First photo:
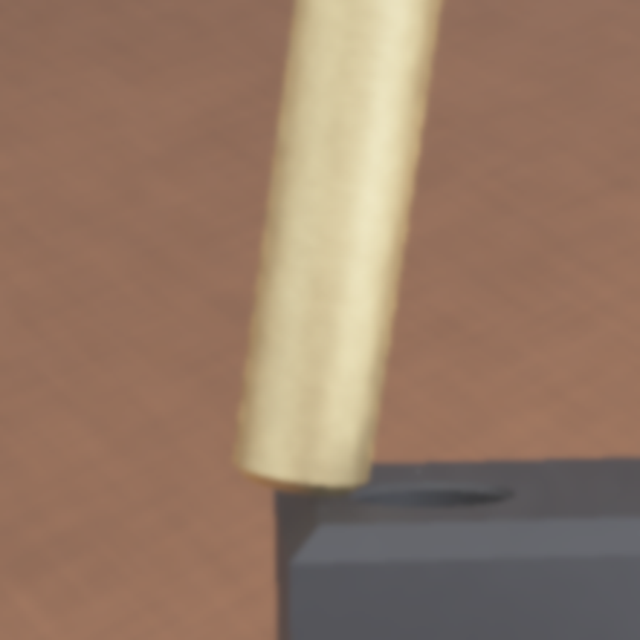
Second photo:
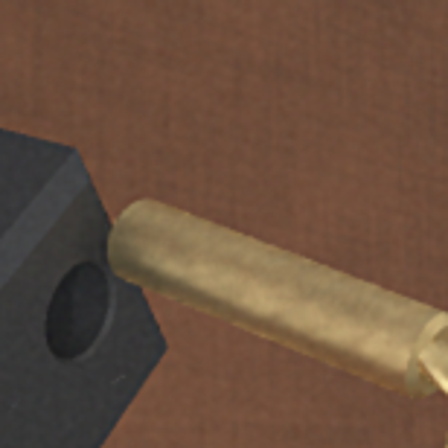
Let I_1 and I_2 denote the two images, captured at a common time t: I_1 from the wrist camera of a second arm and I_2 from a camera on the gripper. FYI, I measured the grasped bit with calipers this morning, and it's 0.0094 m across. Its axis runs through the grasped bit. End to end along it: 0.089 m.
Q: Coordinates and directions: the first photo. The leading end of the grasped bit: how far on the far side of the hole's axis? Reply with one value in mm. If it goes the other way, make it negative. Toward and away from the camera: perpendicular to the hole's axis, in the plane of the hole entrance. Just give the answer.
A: -3.5
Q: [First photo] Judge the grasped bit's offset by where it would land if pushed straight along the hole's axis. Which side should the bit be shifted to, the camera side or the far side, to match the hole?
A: The far side, 3.5 mm.
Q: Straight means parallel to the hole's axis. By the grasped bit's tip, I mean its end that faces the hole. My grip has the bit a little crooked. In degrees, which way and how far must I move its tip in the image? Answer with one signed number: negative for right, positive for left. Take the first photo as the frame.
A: -9°
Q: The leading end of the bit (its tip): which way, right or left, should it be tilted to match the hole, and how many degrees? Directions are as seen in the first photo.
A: Right, 9°
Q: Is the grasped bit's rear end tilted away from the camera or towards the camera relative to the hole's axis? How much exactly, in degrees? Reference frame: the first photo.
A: 2° towards
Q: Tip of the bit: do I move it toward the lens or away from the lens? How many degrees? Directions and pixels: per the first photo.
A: Toward the lens, 2°
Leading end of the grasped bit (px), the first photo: [298, 482]
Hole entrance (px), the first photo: [430, 494]
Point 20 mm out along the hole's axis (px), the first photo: [428, 210]
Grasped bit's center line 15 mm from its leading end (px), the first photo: [329, 267]
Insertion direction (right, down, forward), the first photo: [0.02, 0.99, 0.13]
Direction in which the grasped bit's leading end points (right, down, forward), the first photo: [-0.14, 0.97, 0.18]
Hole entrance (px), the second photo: [82, 312]
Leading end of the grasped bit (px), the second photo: [133, 237]
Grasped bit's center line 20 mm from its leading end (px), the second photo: [279, 295]
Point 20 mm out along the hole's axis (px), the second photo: [248, 359]
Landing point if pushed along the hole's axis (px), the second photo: [121, 234]
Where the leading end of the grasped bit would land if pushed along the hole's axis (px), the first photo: [299, 503]
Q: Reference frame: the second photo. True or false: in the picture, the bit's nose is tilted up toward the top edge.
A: True
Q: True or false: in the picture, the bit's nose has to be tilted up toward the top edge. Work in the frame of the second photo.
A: False
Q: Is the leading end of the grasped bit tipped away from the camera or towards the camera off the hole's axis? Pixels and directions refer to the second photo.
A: Away
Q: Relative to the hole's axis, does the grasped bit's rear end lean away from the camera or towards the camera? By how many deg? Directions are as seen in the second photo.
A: 8° towards
